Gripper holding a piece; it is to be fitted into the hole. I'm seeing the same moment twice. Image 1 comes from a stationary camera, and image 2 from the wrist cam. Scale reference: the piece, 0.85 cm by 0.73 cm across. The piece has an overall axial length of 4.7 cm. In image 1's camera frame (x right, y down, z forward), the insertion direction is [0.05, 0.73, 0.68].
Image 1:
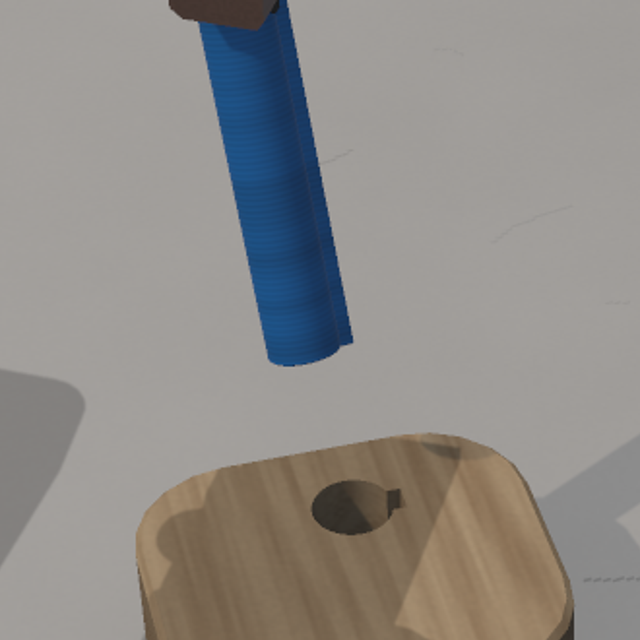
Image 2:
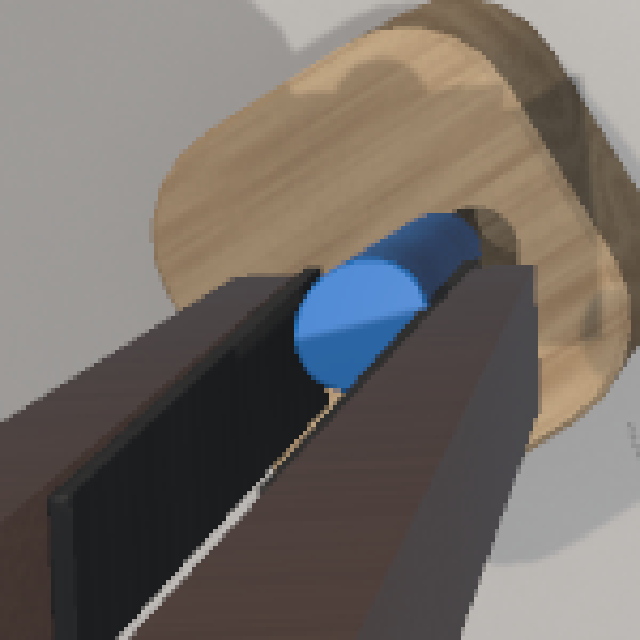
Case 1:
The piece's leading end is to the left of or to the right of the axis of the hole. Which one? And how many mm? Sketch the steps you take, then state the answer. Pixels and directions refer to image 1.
Leading end at [304, 352], hole at [352, 507]
Gap along the axis ≈ 16.7 mm
Pushed straight in, it lands at [312, 480]
Its miss has a component of 38.3 px left
Scale that way ≈ 9.81 px/mm
Offset = 38.3 / 9.81 = 3.9 mm
Answer: 3.9 mm left
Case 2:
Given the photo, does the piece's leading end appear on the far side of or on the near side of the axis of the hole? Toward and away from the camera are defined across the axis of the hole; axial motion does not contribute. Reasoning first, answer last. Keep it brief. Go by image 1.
Image 1: leading end at [304, 352], hole at [352, 507]
Image 2: leading end at [434, 258], hole at [473, 252]
Let g be the gap along the axis, d the offset away from image 1's camera, and s the offset to the right in image 1
s ≈ -3.9 mm
In image 1 it looks 15.4 mm out along the axis: 0.75 g + 0.67 d + 0.01 s = 15.4
In image 2 it looks 2.4 mm out along the axis: 0.45 g - 0.82 d + 0.35 s = 2.4
Solving: g = 16.6 mm, d = 4.5 mm
Answer: far side
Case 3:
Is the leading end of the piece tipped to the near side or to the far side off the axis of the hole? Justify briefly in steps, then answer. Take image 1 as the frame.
If it were straight, the piece would be seen about 51° from end-on
It's seen about 71° from end-on
Its tail end leans 71 - 51 = 20° to the far side, so its leading end points to the near side
Answer: near side
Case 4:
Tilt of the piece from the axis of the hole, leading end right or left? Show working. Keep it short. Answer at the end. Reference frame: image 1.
Leading end at [304, 352]
30 mm back along its center line: [244, 57]
If it were straight, that would be at [289, 96]
The difference has a component of 43.5 px left
At about 10.77 px/mm, that's 43.5 / 10.77 = 4.0 mm
Its tail end leans asin(4.0 / 30) = 8° that way, so its leading end points right
Answer: right
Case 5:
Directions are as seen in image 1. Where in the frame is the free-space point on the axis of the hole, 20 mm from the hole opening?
[344, 353]
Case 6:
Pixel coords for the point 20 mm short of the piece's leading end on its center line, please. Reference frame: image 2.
[409, 281]
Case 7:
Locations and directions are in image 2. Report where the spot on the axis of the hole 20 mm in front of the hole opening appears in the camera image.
[384, 338]
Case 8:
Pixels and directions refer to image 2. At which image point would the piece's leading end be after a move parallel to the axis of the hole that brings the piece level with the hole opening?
[504, 194]
